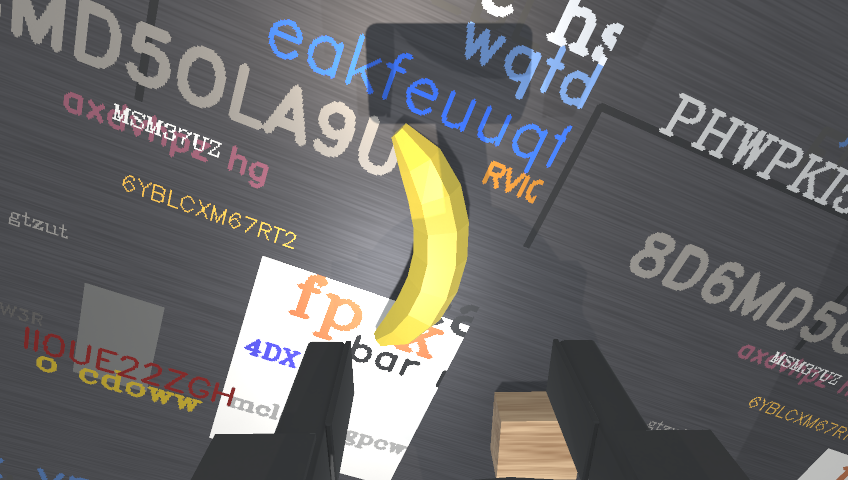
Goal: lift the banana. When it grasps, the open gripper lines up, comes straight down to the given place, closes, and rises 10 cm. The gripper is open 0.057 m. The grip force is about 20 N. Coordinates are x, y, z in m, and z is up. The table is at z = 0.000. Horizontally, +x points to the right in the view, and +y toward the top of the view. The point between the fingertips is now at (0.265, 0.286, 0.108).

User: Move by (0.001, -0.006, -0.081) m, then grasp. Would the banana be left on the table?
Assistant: Yes

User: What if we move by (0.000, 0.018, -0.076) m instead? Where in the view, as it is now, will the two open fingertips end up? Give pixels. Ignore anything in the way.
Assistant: (373, 218) and (505, 218)

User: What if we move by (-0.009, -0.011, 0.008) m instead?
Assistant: (318, 417) and (519, 415)

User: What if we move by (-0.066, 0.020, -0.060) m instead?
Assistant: (201, 230) and (346, 229)

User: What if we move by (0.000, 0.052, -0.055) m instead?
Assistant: (364, 148) and (522, 148)

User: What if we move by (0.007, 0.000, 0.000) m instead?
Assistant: (377, 366) and (573, 365)

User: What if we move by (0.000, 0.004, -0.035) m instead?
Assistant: (364, 294) and (524, 294)
